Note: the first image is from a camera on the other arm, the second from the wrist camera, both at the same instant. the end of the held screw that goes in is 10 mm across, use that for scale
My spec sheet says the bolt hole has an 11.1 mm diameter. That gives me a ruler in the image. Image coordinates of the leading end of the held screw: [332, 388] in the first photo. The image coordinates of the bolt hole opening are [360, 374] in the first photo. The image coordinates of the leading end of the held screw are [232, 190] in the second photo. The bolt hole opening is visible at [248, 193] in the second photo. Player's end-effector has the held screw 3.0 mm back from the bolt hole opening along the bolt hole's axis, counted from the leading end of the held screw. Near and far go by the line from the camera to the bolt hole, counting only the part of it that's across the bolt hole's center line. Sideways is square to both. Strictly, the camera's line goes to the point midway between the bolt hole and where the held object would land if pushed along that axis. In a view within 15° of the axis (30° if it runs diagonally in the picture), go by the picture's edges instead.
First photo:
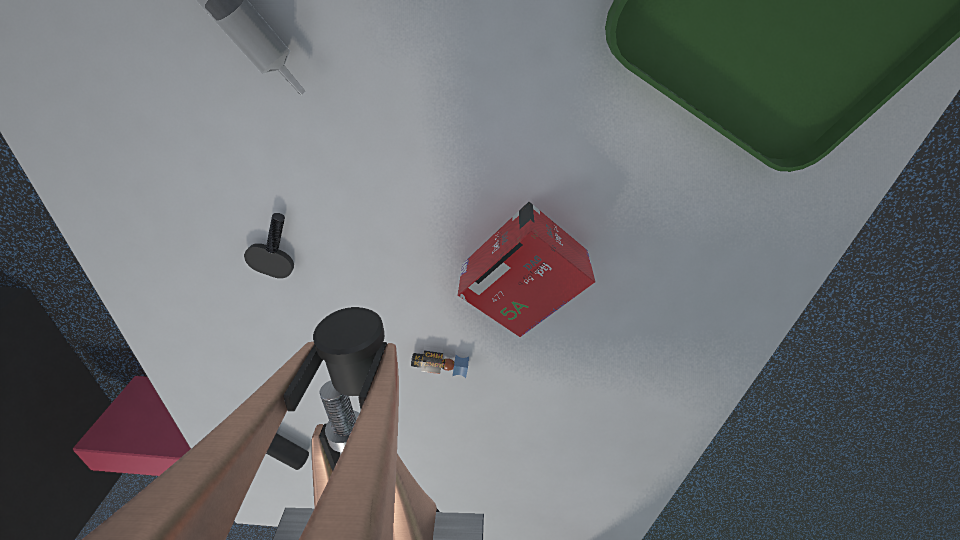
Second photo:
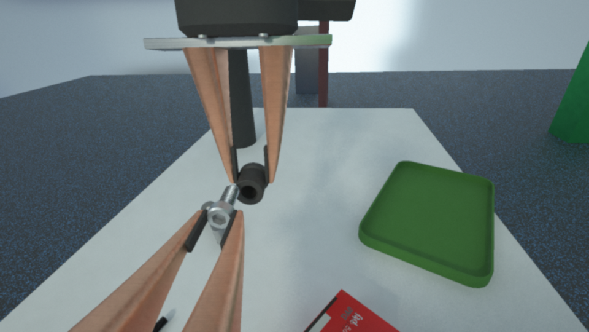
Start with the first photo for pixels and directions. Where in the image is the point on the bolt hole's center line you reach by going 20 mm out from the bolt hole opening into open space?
[368, 407]

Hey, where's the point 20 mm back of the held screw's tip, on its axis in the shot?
[343, 421]

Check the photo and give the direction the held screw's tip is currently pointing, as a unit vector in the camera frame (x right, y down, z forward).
[-0.01, -0.81, -0.58]

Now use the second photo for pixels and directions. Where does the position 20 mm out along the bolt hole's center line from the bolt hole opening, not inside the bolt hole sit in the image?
[242, 211]

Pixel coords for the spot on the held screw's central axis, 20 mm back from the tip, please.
[224, 208]

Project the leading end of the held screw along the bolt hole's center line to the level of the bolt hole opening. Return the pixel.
[233, 187]

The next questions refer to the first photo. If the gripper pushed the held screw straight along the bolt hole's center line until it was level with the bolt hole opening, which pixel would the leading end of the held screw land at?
[330, 383]
